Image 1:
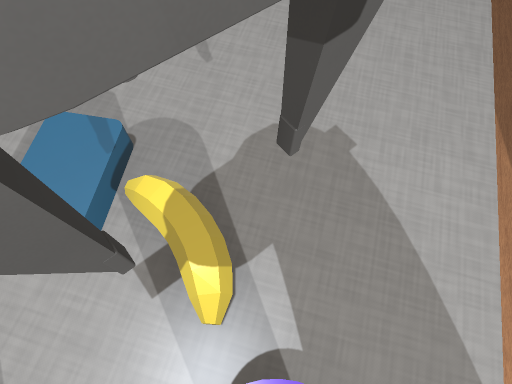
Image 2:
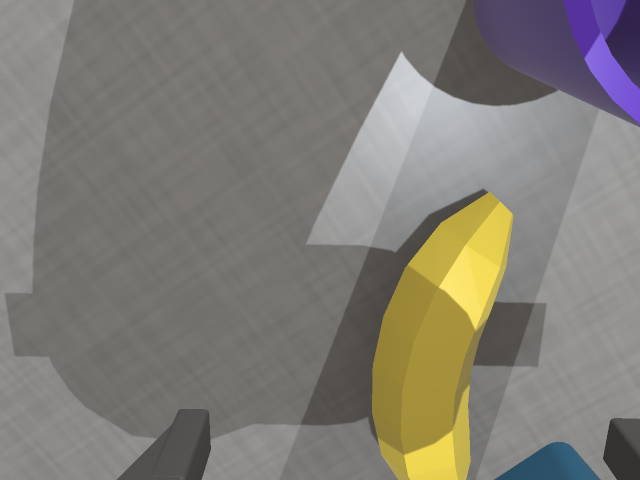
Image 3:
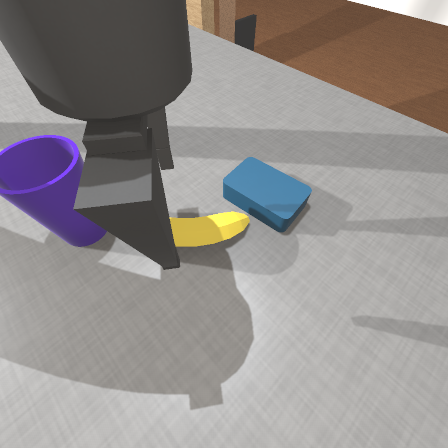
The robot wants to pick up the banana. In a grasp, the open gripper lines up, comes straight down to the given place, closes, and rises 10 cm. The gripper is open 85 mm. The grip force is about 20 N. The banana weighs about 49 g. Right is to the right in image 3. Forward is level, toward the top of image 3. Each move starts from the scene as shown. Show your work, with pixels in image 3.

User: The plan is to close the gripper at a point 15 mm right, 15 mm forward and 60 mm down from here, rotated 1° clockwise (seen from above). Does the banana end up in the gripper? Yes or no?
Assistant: Open fingertips: (194, 201) and (201, 274)
Their height above the table: 9 mm
Way in: clear.
The fingers overlap it by 18 mm from their tips.
Width at the pads: 30 mm
Once gripped, the pads press on it head-on.
Weight: about 49 g
Center of mass: (195, 229), 4 mm horizontally from the middle of where it's gripped
The pads can hold that.
Answer: Yes

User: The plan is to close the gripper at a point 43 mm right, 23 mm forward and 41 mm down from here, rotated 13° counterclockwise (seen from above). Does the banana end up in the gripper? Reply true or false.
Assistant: Open fingertips: (210, 185) and (245, 254)
Their height above the table: 28 mm
Way in: clear.
Between the pads: nothing. They close 2 mm short of it.
Answer: false

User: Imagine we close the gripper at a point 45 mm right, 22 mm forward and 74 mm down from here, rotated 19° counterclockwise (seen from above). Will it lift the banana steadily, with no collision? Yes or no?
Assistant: Open fingertips: (209, 207) and (248, 269)
Their height above the table: -5 mm
Way in: a finger hits the table at (211, 200).
Answer: No
